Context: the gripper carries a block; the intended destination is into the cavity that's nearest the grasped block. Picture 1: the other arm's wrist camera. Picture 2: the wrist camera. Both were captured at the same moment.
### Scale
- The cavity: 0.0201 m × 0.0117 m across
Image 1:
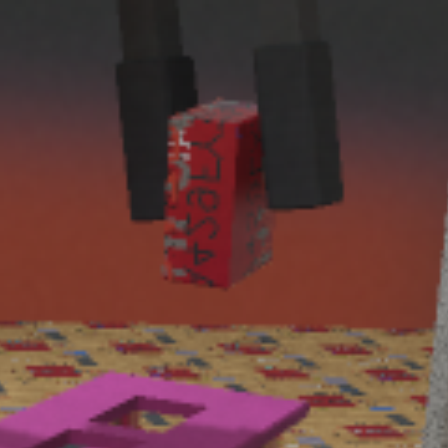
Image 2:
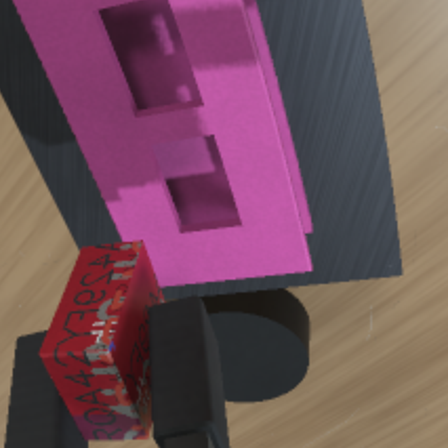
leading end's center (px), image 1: (218, 271)
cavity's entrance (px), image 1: (149, 413)
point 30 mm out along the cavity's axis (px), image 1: (164, 211)
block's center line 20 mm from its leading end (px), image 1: (225, 134)
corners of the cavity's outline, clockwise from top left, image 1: (85, 420), (137, 395), (209, 406), (162, 433)
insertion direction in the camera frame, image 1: [-0.09, 0.97, 0.21]
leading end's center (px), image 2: (130, 287)
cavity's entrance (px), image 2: (196, 186)
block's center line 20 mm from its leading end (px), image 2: (100, 382)
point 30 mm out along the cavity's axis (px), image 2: (172, 316)
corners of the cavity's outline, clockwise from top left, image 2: (146, 145), (213, 134), (242, 225), (180, 233)
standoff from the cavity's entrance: 22.1 mm
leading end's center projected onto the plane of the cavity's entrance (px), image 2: (152, 198)
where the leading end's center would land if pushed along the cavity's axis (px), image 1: (206, 420)
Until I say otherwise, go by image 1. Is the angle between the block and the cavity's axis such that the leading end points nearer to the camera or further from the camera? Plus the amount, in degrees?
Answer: further, 5°
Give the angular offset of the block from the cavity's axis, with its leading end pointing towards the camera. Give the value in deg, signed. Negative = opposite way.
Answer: -5
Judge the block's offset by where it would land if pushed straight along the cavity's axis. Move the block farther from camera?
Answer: Yes
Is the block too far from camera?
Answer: No
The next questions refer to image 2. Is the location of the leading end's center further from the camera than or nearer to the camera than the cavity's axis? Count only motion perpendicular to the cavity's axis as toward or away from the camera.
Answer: further
